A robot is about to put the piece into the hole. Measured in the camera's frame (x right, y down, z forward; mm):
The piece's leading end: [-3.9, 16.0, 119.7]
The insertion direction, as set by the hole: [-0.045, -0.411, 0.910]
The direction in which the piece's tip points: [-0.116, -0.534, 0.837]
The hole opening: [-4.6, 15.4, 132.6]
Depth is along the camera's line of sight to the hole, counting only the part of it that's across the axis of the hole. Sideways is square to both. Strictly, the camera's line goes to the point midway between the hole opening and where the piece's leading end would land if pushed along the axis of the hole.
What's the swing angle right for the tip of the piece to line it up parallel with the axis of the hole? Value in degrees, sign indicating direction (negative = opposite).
4.1
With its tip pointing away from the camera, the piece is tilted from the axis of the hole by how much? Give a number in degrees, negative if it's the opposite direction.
-8.2
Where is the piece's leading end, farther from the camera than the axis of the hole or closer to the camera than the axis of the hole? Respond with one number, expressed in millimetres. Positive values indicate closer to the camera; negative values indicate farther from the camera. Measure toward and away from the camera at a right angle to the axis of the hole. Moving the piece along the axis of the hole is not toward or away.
4.8
